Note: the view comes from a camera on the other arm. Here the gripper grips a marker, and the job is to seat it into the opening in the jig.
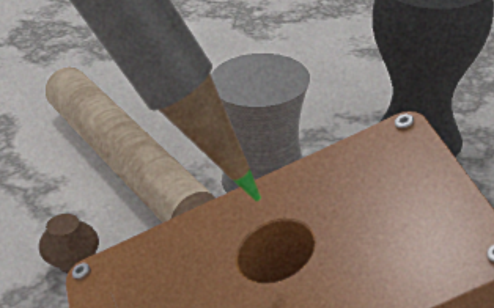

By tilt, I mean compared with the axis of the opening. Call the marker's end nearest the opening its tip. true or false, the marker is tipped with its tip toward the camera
true
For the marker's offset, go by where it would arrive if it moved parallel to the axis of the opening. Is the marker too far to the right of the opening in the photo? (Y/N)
Y
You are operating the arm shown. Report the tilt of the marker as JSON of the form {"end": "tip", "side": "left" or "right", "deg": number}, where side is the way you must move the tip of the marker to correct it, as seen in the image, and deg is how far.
{"end": "tip", "side": "left", "deg": 7.9}
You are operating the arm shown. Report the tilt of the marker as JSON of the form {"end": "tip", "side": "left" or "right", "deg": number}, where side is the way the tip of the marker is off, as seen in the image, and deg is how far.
{"end": "tip", "side": "right", "deg": 7.9}
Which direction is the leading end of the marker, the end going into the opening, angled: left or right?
right
